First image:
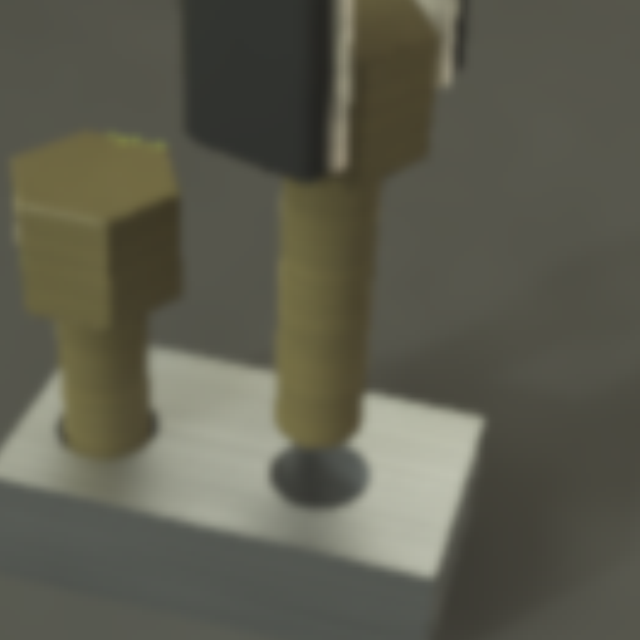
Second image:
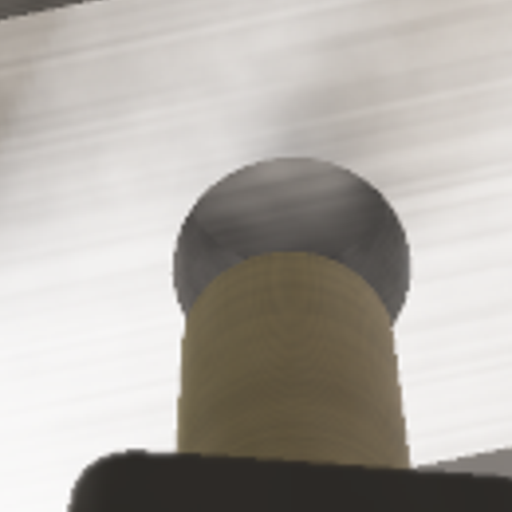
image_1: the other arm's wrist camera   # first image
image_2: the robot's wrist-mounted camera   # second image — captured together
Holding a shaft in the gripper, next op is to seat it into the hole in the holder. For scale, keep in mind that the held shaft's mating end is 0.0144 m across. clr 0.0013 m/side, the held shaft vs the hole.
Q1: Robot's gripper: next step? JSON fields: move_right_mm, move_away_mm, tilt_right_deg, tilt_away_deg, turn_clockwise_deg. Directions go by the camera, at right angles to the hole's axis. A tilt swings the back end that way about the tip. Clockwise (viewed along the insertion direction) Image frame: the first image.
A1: {"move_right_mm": 0.7, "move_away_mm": 0.5, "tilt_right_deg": 0, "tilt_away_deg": 0, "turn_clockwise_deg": 0}
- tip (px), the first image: x=318, y=418
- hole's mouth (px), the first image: x=320, y=473
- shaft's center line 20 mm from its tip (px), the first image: x=324, y=319
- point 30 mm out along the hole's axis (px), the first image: x=328, y=330
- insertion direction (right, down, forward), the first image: [-0.11, 0.81, 0.57]
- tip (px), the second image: x=288, y=351
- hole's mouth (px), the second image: x=291, y=269
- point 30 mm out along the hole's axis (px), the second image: x=299, y=460
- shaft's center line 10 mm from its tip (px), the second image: x=290, y=417
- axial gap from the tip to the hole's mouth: 12.4 mm
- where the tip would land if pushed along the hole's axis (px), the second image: x=285, y=280
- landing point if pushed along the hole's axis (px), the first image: x=315, y=475
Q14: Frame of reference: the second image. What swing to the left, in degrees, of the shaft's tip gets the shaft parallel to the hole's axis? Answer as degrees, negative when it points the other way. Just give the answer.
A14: 0
